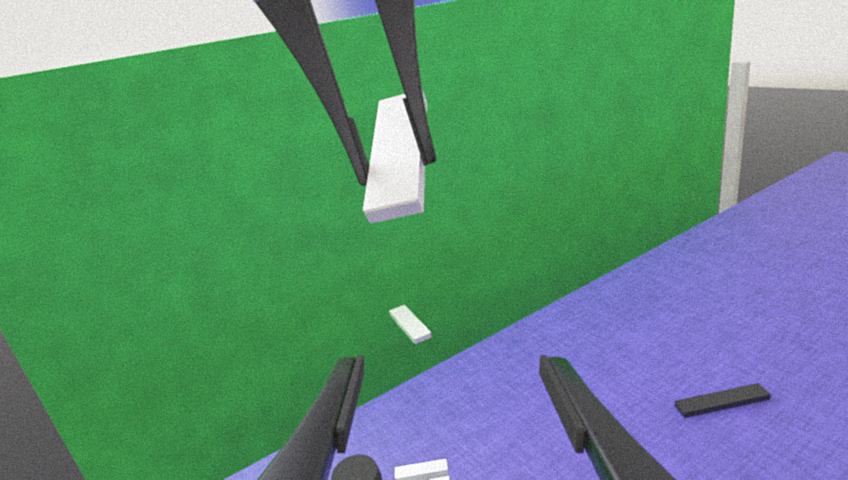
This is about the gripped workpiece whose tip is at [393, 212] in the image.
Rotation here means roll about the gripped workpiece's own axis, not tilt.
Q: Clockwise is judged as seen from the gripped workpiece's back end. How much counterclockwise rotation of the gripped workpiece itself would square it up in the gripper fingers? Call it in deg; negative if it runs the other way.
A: -2
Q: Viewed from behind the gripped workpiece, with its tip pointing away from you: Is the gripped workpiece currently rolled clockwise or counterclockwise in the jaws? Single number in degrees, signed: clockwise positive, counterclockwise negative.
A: -2
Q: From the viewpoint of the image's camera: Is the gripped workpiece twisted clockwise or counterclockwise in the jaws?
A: Clockwise
